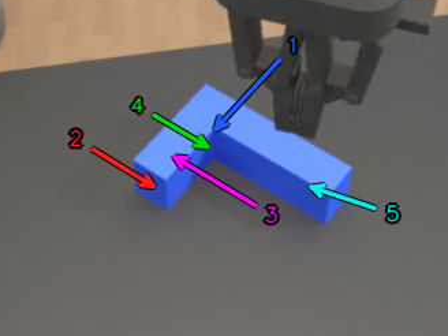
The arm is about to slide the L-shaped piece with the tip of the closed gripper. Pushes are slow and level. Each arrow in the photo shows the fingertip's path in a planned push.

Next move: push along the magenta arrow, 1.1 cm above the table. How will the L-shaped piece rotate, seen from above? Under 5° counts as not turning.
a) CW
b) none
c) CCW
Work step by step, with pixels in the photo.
The push goes from [255, 205] to [175, 157].
In the photo, it goes mostly left.
The center of mass is at [237, 155].
The push's line passes below the center of mass.
Pushing left, below the center of mass, turns it clockwise.
Answer: a
